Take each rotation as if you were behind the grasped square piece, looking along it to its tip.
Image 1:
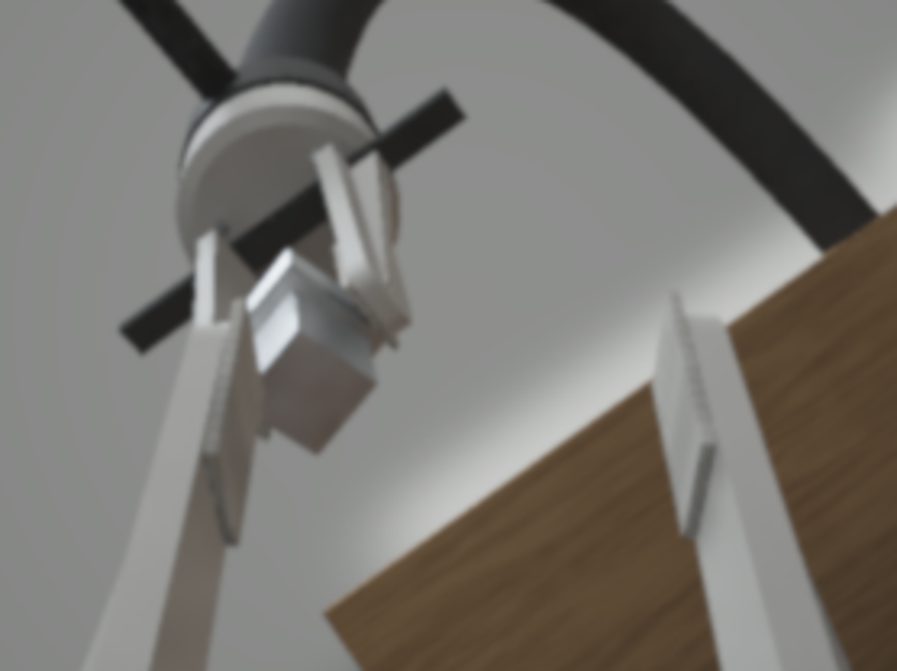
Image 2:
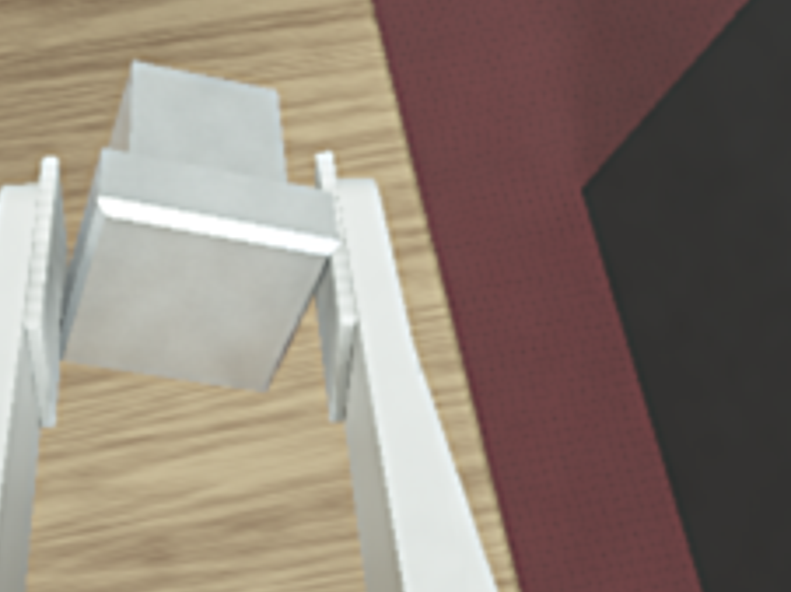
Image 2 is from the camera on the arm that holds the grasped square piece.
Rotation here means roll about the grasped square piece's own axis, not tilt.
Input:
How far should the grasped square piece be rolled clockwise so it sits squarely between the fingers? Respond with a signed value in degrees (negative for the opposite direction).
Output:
-16
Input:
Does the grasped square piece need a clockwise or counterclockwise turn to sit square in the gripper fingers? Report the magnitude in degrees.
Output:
16° counterclockwise
